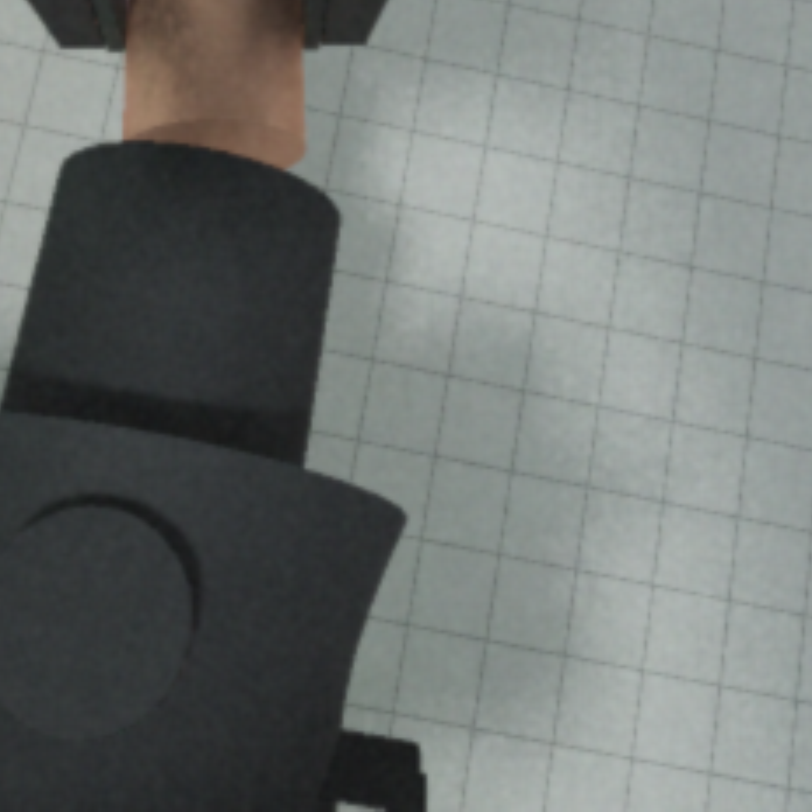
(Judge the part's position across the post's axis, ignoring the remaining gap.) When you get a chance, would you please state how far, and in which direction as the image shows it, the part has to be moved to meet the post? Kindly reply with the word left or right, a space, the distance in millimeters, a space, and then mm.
right 1 mm
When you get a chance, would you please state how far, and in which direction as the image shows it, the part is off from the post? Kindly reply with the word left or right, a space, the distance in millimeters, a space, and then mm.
left 1 mm
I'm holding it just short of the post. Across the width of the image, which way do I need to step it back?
To the right.
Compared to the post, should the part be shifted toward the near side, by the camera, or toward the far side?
Toward the far side, 7 mm.
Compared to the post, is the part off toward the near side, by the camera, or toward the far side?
Toward the near side, 7 mm.
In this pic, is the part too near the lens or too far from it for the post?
Too near
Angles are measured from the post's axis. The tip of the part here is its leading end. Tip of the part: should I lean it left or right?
Left.
